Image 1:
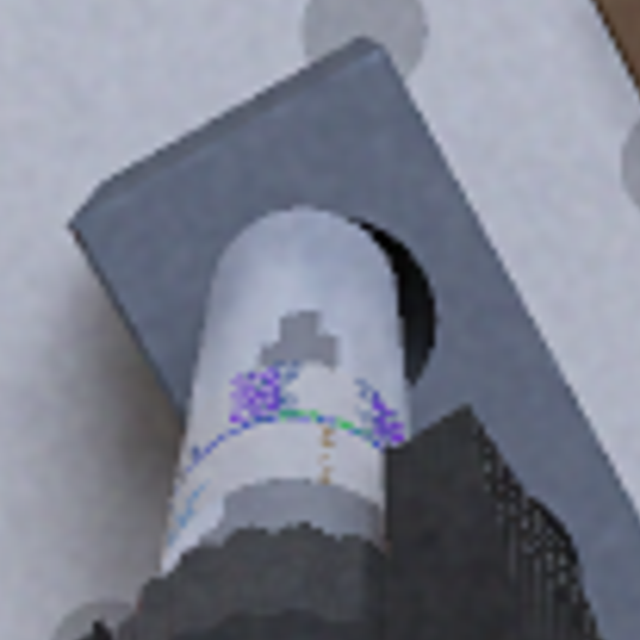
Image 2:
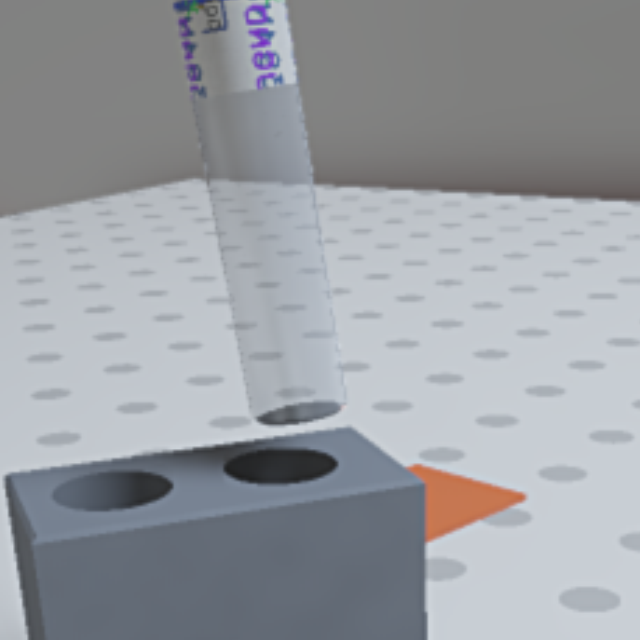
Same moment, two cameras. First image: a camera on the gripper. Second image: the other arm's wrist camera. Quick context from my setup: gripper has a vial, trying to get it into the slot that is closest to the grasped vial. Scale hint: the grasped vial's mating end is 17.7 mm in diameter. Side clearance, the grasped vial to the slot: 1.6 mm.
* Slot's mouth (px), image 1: (331, 321)
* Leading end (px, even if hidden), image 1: (303, 297)
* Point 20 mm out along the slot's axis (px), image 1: (338, 349)
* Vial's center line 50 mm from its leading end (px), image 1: (297, 458)
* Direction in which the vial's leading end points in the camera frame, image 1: [0.00, -0.31, 0.95]
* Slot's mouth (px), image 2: (280, 465)
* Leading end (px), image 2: (300, 413)
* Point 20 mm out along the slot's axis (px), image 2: (274, 356)
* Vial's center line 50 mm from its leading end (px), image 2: (249, 119)
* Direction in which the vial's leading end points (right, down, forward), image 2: [0.15, 0.91, 0.39]
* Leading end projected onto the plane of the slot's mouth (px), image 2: (302, 460)
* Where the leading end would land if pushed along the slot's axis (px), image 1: (302, 286)
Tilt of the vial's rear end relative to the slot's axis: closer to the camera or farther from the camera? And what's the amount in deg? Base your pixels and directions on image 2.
Farther, 3 degrees
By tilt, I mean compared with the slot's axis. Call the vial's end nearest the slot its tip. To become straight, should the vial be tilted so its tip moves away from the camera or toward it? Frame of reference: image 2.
It should be tilted so its tip moves away from the camera.
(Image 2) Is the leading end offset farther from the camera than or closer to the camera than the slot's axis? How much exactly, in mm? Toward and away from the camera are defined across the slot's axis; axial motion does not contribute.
Farther, 2.2 mm
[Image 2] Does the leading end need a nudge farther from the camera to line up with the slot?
No
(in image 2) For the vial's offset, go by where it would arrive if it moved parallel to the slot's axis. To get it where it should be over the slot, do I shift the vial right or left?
left
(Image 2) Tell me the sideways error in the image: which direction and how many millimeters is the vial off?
Right, 4.0 mm
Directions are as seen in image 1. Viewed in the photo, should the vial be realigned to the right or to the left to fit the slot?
Right
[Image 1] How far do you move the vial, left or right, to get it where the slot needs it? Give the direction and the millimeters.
2.9 mm right
